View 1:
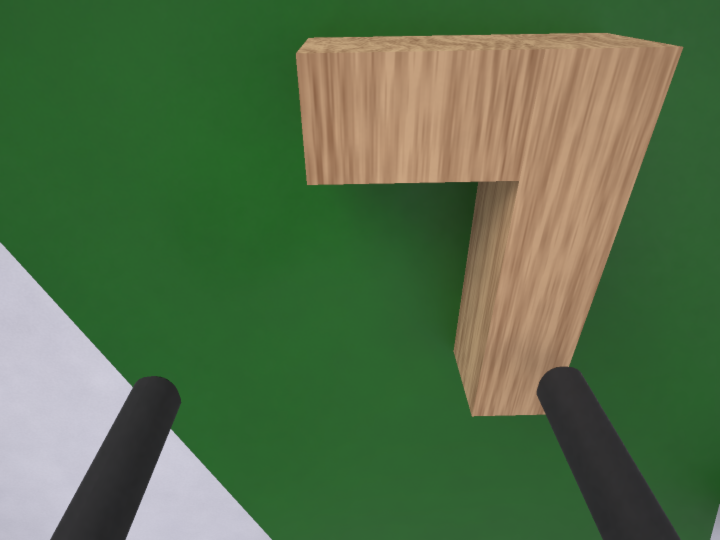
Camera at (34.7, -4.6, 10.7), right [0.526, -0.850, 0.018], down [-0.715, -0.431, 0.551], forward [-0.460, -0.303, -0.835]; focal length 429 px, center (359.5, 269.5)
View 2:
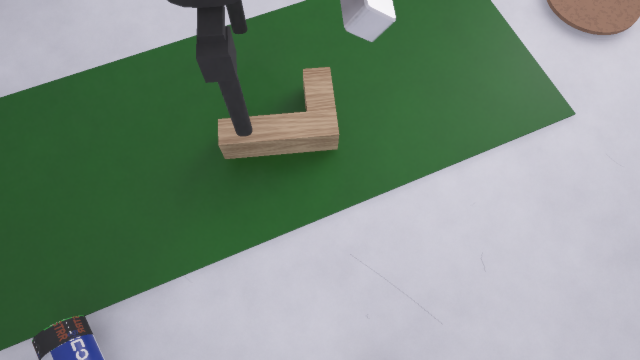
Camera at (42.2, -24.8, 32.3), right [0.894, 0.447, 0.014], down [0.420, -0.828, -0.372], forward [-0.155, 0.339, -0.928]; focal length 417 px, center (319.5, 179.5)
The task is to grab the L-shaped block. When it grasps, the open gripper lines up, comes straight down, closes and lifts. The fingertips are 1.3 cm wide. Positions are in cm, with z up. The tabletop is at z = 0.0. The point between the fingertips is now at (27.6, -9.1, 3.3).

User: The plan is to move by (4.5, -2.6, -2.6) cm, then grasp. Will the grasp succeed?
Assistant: Yes

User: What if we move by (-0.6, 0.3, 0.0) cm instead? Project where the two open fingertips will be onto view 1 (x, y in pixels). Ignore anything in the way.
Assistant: (162, 400) and (510, 392)

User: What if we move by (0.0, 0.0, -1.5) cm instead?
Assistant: (198, 348) and (517, 341)
